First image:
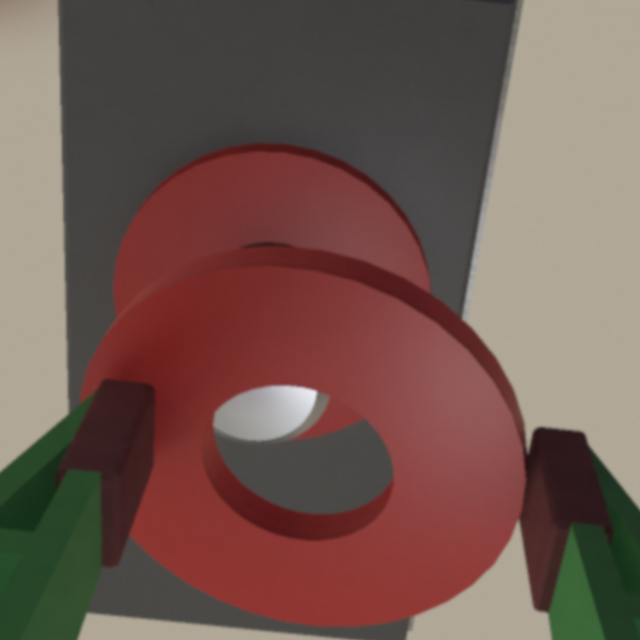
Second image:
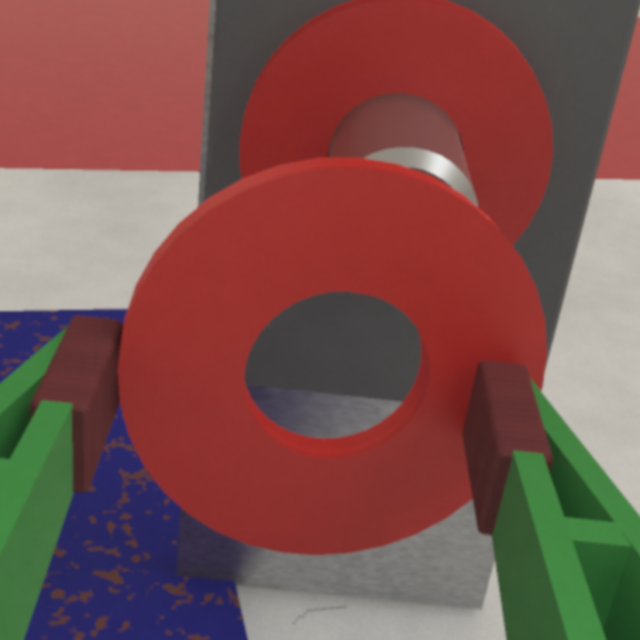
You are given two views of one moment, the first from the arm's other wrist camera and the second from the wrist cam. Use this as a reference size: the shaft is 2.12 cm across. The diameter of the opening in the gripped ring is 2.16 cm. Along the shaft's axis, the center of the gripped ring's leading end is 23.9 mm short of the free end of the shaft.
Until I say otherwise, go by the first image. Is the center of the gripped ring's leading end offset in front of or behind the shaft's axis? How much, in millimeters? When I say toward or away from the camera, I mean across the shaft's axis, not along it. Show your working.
The first image: leading end at x=305, y=441, shaft at x=253, y=387
The second image: leading end at x=332, y=359, shaft at x=402, y=226
Let g be the gap along the axis, d the offset away from the first image's camera, and s the offset to the right in the first image
s ≈ 7.6 mm
In the first image it looks 4.6 mm out along the axis: 0.51 g + 0.86 d - 0.04 s = 4.6
In the second image it looks 14.8 mm out along the axis: 0.41 g - 0.86 d - 0.3 s = 14.8
Solving: g = 23.9 mm, d = -8.5 mm
=> In front, 8.5 mm

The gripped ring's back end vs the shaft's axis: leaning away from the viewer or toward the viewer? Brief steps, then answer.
Leading end at x=305, y=441
10 mm back along its center line: x=285, y=499
If it were straight, that would be at x=298, y=493
The difference has a component of 9.2 px away from the viewer
At about 7.77 px/mm, that's 9.2 / 7.77 = 1.2 mm
Its back end leans asin(1.2 / 10) = 7° that way, so its leading end points toward the viewer
=> Away

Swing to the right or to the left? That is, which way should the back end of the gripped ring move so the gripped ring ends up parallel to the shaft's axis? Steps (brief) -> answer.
Leading end at x=305, y=441
10 mm back along its center line: x=285, y=499
If it were straight, that would be at x=298, y=493
The difference has a component of 12.1 px to the left
At about 9.52 px/mm, that's 12.1 / 9.52 = 1.3 mm
Its back end leans asin(1.3 / 10) = 7° that way, so its leading end points to the right
=> Right

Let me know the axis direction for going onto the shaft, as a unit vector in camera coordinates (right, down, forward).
[0.02, -0.48, 0.88]

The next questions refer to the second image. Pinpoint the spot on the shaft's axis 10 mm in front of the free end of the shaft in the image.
x=406, y=258

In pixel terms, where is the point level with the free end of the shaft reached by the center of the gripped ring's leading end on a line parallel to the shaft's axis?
x=335, y=269

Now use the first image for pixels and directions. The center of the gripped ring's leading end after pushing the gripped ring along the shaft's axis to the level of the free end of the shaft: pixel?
x=319, y=344

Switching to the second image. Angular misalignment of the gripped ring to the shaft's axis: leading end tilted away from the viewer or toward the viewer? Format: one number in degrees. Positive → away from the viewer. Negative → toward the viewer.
5

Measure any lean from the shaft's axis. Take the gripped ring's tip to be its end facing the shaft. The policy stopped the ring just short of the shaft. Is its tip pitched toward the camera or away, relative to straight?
Its tip is pitched away from the camera.
